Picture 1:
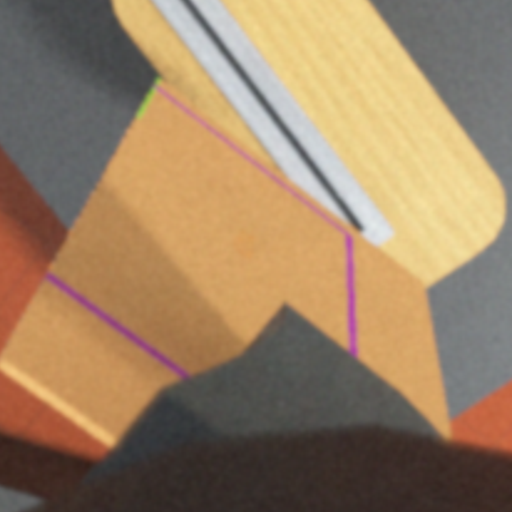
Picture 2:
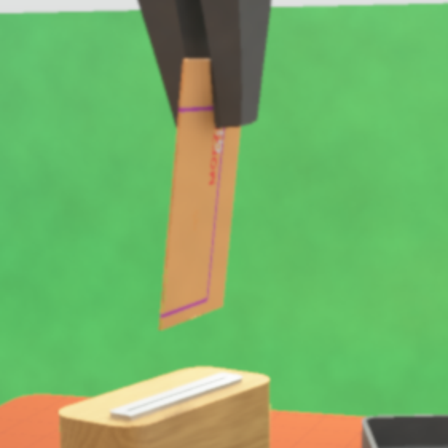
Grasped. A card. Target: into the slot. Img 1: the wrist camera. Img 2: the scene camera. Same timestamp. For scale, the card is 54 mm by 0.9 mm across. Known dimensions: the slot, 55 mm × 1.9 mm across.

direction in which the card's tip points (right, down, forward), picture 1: [0.08, -0.31, 0.95]
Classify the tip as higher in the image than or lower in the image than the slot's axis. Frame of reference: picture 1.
lower
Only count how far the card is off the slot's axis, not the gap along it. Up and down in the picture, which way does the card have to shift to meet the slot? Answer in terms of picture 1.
Up
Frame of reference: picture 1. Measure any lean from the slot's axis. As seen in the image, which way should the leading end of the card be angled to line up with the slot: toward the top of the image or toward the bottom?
bottom
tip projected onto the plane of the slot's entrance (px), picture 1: (291, 148)
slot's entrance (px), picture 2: (178, 393)
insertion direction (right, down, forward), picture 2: [0.02, 0.98, 0.21]
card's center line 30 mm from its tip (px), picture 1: (284, 264)
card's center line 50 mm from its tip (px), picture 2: (206, 170)
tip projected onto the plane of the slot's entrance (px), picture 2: (193, 389)
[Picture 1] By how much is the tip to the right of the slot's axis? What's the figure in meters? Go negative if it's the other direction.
0.0035
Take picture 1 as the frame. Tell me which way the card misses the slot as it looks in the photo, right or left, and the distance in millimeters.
Right, 3.5 millimeters
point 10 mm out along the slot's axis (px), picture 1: (272, 125)
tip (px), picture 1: (292, 183)
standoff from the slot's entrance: 0.0248 m
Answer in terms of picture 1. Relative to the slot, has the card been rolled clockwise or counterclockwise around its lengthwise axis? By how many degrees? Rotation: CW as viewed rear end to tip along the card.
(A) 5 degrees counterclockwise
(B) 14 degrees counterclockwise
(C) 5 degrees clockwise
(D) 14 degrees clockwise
B
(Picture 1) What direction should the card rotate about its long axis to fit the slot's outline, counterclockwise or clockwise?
clockwise
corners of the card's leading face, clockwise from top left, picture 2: (160, 329), (218, 306), (221, 307), (163, 330)
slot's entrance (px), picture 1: (272, 114)
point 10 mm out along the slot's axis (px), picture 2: (178, 364)
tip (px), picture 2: (192, 317)
